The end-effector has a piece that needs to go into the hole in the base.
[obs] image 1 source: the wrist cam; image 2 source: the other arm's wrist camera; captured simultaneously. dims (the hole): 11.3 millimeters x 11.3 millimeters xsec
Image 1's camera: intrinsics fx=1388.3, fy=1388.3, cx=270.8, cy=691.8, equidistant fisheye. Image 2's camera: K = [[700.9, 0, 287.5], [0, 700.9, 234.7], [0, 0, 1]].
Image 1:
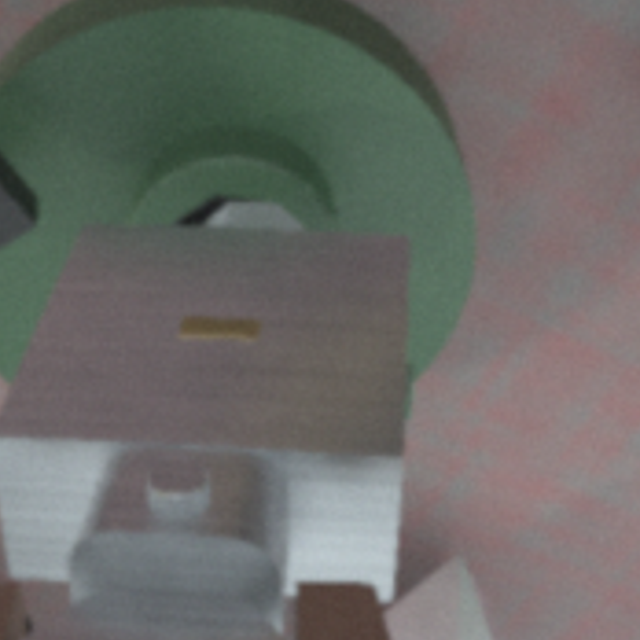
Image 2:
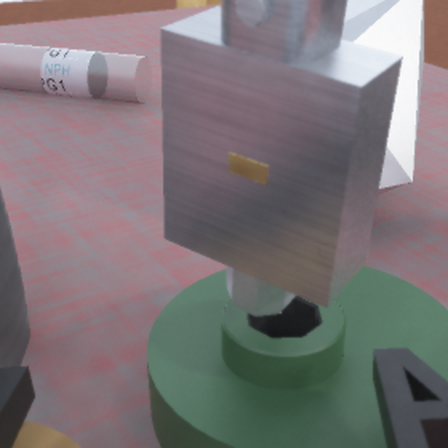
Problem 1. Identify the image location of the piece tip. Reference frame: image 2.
(260, 296)

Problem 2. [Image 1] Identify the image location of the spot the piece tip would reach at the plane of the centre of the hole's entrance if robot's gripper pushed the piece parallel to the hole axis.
(256, 219)

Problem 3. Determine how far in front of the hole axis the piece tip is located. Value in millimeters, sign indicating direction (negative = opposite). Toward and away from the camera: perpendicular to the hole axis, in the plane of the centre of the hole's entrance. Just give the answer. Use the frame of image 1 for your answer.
+3.7

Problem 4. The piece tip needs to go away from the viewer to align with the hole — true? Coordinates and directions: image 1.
Yes

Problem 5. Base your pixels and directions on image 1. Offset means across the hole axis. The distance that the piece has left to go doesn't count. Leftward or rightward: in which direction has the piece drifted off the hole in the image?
Rightward

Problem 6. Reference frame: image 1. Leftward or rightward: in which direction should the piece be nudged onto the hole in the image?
Leftward

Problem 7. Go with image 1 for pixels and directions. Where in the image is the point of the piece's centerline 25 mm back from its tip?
(223, 389)

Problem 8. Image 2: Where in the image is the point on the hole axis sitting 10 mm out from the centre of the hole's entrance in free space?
(286, 263)

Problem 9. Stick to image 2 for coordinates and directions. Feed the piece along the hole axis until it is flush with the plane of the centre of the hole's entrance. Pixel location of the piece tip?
(260, 321)

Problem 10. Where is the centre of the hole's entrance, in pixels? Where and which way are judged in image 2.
(284, 315)

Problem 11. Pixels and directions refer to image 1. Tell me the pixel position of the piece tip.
(256, 245)

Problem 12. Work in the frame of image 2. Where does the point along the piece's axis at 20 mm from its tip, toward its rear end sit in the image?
(269, 189)

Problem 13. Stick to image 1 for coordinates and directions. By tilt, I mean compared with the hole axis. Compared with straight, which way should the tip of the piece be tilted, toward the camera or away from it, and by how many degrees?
Toward the camera, 4°

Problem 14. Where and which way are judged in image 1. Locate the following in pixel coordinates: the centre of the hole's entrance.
(232, 251)

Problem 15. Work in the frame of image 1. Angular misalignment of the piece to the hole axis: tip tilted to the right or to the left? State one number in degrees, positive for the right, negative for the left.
+6

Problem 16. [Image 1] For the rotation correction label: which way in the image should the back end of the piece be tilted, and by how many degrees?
Right, 6°

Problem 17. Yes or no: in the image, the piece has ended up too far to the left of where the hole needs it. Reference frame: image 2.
Yes

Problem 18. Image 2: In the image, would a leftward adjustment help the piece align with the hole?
No

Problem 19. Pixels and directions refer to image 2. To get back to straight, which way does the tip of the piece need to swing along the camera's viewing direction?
Toward the camera

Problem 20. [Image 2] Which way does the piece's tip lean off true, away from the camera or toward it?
Away
